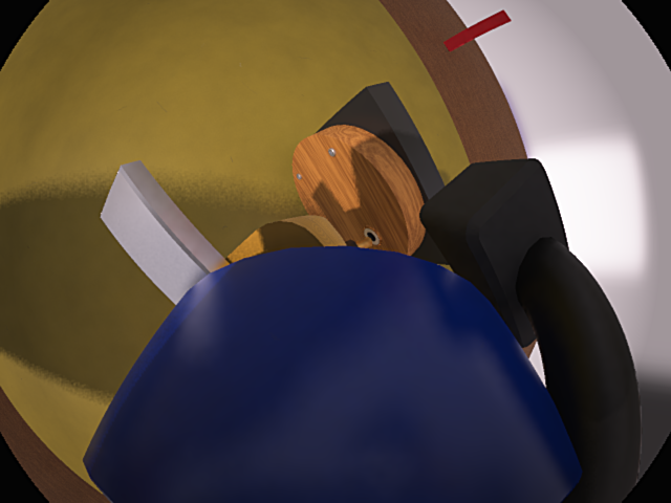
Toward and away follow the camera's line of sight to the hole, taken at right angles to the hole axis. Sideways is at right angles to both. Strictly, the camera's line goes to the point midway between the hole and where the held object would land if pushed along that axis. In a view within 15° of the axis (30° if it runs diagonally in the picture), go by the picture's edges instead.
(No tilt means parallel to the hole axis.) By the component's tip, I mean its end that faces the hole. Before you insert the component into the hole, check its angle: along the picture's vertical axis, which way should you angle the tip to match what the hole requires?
Up

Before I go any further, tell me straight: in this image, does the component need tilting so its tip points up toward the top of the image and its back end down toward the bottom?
Yes

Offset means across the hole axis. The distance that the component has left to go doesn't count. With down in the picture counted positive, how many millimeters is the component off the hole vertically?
1 mm

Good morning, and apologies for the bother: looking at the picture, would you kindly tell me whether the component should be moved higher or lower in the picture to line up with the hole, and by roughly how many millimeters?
Higher, by 1 mm

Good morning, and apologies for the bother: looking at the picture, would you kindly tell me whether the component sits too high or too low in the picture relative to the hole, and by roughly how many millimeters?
Too low, by 1 mm
